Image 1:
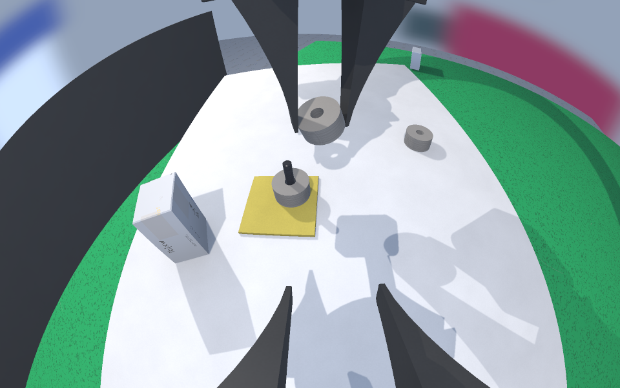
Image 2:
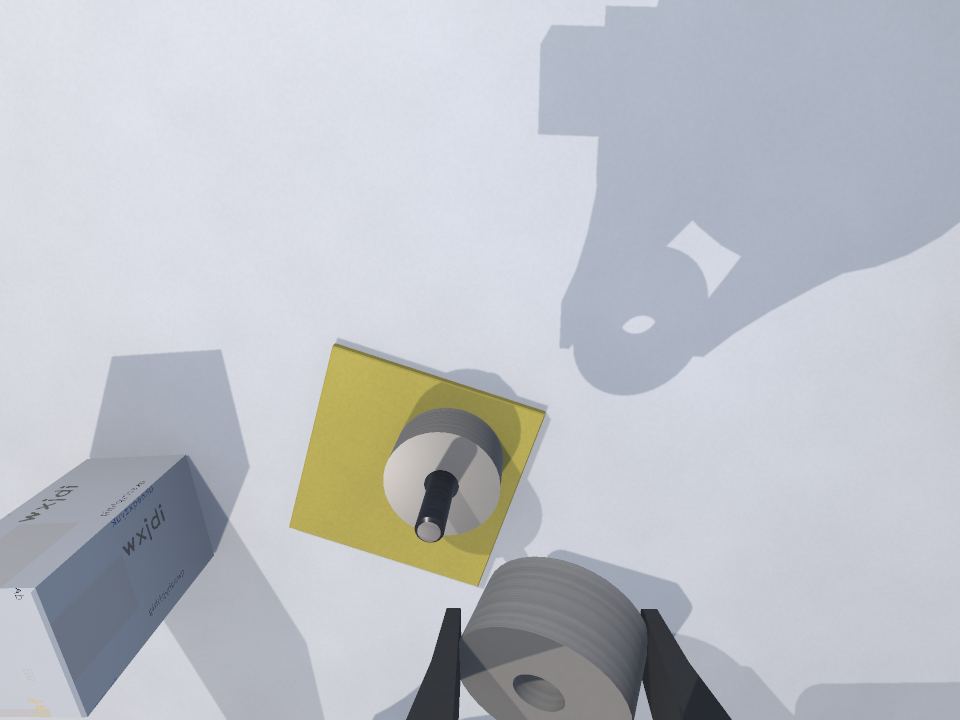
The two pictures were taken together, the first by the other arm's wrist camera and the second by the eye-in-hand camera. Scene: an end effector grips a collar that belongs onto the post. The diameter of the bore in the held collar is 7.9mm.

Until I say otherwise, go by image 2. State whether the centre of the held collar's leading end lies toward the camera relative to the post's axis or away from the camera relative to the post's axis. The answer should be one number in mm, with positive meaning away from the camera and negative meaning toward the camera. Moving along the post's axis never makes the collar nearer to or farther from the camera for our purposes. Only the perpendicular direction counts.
-2.4
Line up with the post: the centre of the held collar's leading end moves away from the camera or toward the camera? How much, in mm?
Away, 2.4 mm
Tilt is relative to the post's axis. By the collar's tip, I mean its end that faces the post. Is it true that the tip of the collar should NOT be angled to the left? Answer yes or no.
no
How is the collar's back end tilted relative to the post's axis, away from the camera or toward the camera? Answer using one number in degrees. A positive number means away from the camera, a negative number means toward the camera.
13
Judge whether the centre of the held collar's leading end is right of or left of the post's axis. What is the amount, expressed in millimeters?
Right, 25.4 mm
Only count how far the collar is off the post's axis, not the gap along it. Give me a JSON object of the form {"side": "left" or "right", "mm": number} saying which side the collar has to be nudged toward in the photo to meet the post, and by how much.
{"side": "left", "mm": 25.4}
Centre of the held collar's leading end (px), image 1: (323,127)
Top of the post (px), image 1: (286,162)
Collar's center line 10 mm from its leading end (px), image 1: (318,116)
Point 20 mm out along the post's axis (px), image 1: (282,137)
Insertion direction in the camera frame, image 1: [0.07, 0.64, 0.76]
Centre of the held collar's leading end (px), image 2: (564,617)
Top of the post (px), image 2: (428,532)
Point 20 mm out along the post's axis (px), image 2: (409,604)
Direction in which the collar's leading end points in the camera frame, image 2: [0.39, -0.48, 0.79]
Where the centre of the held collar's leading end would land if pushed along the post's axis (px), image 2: (558,536)
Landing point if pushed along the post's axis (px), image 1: (324,154)
